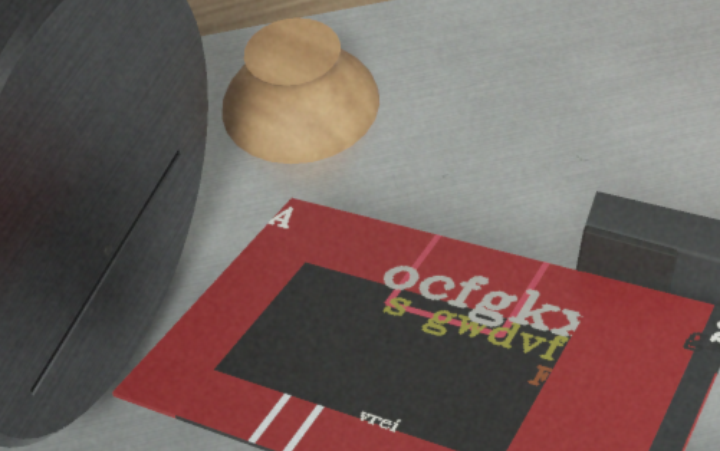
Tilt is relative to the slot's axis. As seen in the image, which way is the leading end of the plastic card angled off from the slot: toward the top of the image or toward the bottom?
top

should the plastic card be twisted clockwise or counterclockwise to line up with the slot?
counterclockwise

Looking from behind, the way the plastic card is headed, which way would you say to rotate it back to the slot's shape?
Counterclockwise.

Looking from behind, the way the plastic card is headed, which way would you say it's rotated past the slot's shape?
Clockwise.

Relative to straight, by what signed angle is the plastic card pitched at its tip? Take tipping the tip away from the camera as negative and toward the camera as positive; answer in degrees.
-10°
